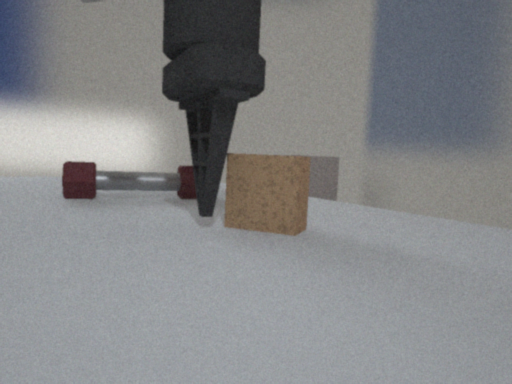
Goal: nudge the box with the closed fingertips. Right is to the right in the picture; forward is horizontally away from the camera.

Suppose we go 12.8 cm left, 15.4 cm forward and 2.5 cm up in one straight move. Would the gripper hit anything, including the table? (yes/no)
no
